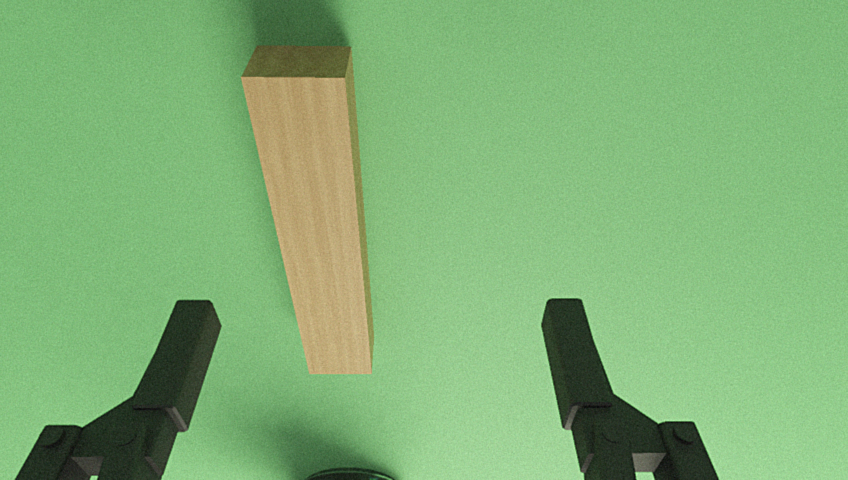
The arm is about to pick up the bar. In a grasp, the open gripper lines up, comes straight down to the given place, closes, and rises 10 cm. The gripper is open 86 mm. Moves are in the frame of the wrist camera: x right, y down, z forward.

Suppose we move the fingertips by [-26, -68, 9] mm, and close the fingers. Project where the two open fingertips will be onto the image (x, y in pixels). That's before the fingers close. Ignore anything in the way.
[138, 65] and [444, 65]

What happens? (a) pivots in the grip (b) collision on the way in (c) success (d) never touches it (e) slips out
c

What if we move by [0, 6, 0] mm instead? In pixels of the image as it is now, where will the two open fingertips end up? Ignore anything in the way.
[217, 335] and [543, 334]

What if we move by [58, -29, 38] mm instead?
[434, 211] and [690, 211]

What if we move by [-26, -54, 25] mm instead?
[166, 126] and [443, 126]

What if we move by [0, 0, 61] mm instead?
[279, 291] and [507, 290]

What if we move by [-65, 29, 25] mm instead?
[39, 394] and [316, 393]

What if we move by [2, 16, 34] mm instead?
[262, 348] and [526, 346]

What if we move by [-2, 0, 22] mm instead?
[237, 303] and [519, 302]

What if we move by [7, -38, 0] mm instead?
[244, 168] and [569, 168]
